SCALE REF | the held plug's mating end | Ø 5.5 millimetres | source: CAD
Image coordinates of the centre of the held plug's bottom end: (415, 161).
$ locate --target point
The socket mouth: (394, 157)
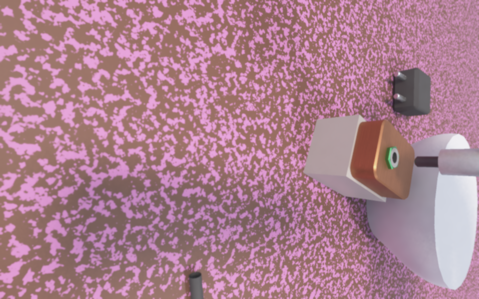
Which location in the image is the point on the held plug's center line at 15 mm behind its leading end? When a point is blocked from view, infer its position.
(452, 162)

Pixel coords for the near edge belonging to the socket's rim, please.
(392, 157)

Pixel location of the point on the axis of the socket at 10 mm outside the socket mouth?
(416, 158)

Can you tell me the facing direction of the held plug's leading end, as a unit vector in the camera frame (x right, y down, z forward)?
[-0.61, 0.02, 0.79]

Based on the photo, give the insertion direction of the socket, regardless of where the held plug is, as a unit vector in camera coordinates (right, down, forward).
[-0.61, 0.01, 0.79]

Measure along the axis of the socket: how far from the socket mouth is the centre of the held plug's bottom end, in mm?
9.0 mm

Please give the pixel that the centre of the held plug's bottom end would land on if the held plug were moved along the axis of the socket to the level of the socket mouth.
(396, 161)

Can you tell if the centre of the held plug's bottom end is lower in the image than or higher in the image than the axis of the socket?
Lower

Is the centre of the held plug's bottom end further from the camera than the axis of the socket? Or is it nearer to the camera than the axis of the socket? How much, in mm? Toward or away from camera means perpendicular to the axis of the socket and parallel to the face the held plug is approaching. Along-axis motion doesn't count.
2.6 mm further

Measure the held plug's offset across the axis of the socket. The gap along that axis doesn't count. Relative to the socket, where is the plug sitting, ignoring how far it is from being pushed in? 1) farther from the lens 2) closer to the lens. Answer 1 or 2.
1
